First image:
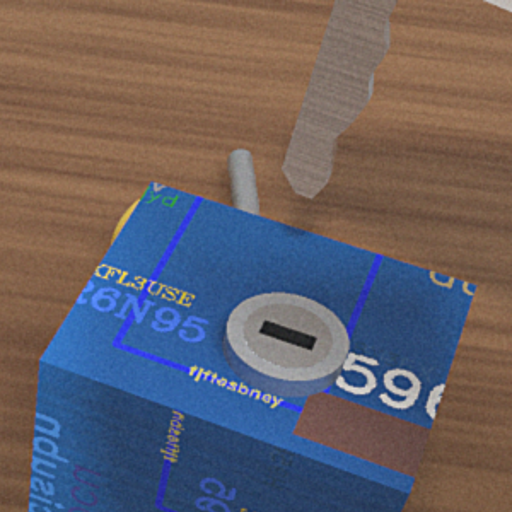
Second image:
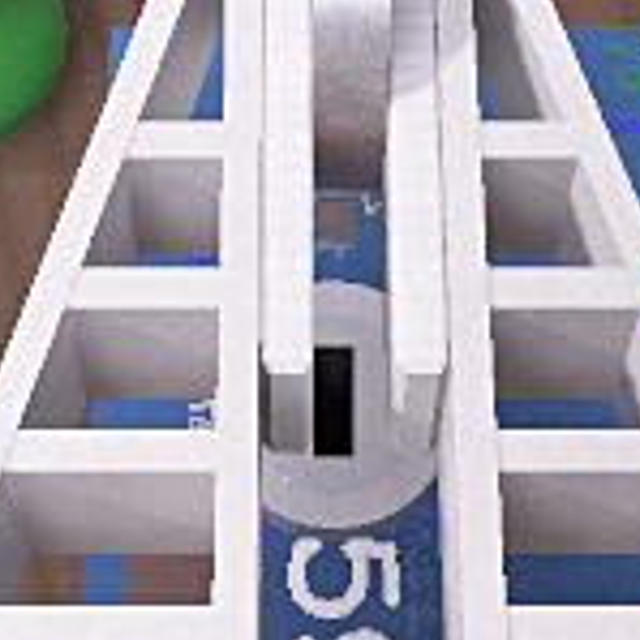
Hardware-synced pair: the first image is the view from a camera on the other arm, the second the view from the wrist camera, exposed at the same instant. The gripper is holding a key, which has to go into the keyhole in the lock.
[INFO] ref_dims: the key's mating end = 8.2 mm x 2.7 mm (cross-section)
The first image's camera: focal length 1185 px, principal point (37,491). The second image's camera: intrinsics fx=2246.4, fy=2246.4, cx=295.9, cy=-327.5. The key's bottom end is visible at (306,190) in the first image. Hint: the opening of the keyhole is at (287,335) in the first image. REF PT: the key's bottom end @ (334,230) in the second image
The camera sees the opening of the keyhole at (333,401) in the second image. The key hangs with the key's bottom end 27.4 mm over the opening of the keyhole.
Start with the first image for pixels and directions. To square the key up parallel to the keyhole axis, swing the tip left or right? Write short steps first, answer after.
Tip at (306,190)
20 mm back along its center line: (349,65)
If it were straight, that would be at (342,63)
The difference has a component of 7.2 px right
At about 7.97 px/mm, that's 7.2 / 7.97 = 0.9 mm
Its top leans asin(0.9 / 20) = 3° that way, so its tip points left
So: Right
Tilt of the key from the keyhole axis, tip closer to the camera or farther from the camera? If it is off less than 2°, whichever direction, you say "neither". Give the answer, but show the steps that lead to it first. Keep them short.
If it were straight, the key would be seen about 53° from end-on
It's seen about 53° from end-on
Its top leans 53 - 53 = 0°
So: neither
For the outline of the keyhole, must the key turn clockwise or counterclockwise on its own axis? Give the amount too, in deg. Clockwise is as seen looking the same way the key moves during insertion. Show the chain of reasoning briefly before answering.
Across its tip, its midline runs from (298,187) to (314,193)
Matched to the keyhole, that would run from (298,187) to (314,193)
So it's rolled about 0°
So: 0°
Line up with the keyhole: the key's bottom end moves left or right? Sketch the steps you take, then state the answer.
Tip at (306,190), keyhole at (287,335)
Gap along the axis ≈ 27.4 mm
Pushed straight in, it lands at (266,329)
Its miss has a component of 22.2 px left
Scale that way ≈ 6.38 px/mm
Offset = 22.2 / 6.38 = 3.5 mm
So: Right
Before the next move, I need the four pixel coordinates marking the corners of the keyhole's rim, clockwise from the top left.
(264,319), (317,337), (311,351), (258,333)
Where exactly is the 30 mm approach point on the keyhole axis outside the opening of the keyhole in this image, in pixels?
(335,181)
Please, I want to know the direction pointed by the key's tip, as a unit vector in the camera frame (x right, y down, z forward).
[-0.09, 0.59, 0.80]
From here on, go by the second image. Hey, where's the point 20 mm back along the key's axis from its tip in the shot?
(338,125)
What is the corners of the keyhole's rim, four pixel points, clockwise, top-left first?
(312,345), (353,345), (355,457), (312,457)
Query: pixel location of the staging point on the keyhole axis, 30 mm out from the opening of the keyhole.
(339,265)
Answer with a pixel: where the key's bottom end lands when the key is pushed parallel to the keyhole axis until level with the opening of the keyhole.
(330,357)
